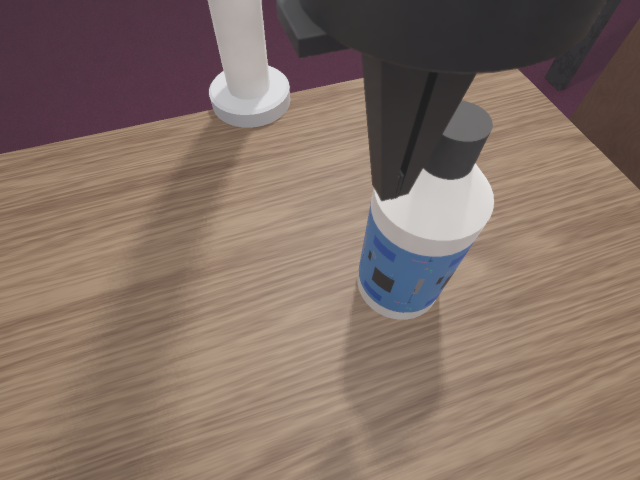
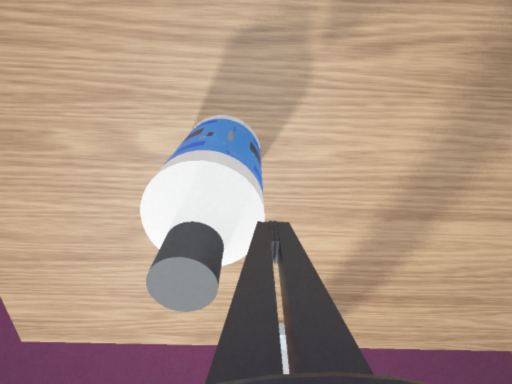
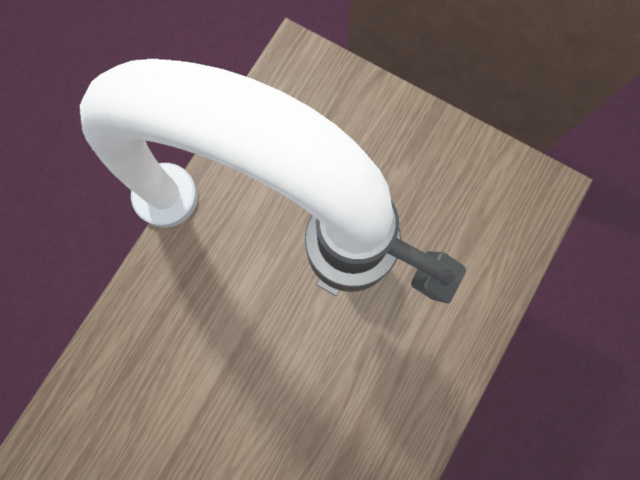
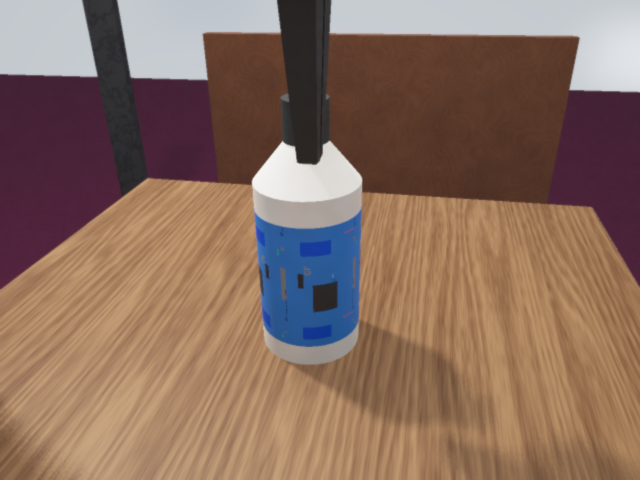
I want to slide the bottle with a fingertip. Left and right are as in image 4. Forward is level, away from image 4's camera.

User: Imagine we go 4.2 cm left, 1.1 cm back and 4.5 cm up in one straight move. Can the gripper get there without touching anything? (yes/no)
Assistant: yes
